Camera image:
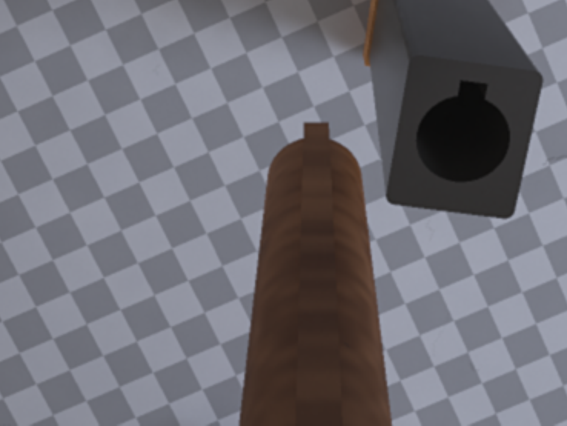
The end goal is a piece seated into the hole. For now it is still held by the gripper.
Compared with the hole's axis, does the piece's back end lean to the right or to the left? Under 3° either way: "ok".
ok
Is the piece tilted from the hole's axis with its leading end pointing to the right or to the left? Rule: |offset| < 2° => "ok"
ok
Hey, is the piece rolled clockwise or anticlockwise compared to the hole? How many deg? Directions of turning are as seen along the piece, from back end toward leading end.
anticlockwise, 6°
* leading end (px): (314, 180)
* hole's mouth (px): (463, 139)
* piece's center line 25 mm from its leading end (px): (314, 272)
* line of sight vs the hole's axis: 27°
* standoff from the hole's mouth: 7.9 mm
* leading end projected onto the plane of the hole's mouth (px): (315, 158)
